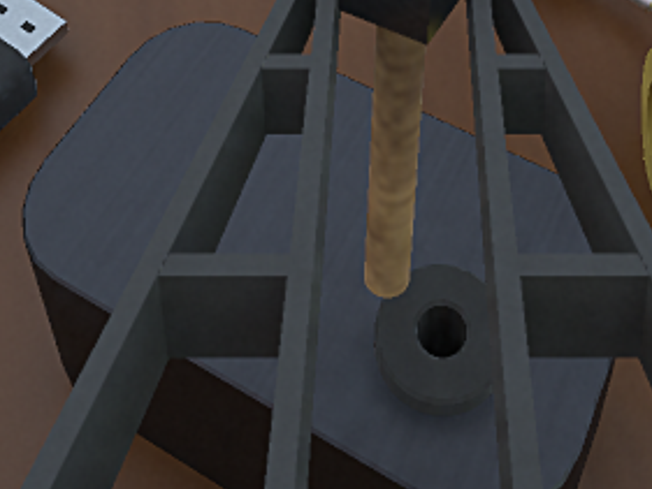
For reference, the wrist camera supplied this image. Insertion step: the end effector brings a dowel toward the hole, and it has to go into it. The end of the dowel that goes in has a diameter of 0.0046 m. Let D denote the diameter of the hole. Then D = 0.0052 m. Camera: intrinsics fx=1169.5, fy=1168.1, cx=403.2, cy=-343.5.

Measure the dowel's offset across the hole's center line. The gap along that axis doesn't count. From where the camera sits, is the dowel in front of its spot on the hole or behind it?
behind
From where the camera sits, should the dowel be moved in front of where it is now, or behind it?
in front
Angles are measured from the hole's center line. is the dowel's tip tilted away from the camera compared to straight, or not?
no
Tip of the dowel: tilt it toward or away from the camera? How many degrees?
Away, 11°
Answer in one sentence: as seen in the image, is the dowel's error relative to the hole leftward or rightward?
Its error is leftward.
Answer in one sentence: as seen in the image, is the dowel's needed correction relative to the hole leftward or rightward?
Its needed correction is rightward.
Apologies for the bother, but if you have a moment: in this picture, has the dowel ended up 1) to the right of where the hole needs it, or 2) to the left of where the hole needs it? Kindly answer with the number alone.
2
